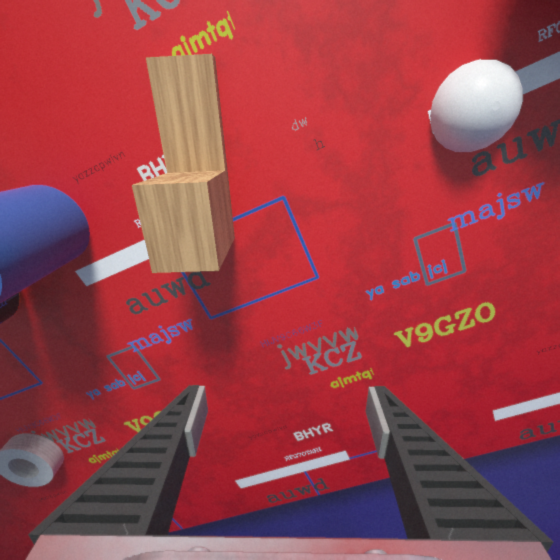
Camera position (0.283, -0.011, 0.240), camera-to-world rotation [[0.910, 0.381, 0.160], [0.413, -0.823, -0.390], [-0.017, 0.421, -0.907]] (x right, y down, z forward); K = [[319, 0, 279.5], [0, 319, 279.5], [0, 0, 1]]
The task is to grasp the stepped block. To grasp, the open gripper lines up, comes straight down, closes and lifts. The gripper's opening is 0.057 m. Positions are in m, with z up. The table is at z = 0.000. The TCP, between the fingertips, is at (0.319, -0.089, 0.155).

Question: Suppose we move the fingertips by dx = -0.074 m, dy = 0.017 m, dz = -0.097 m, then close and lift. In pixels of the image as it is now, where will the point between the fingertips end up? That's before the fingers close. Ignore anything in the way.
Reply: (180, 209)

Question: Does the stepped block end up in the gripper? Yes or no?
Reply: Yes

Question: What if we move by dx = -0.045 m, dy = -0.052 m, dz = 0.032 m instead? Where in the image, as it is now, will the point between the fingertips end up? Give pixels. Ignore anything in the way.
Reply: (84, 543)

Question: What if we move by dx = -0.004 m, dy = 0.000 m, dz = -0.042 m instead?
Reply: (279, 328)

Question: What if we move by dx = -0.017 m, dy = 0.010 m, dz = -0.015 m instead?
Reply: (257, 335)
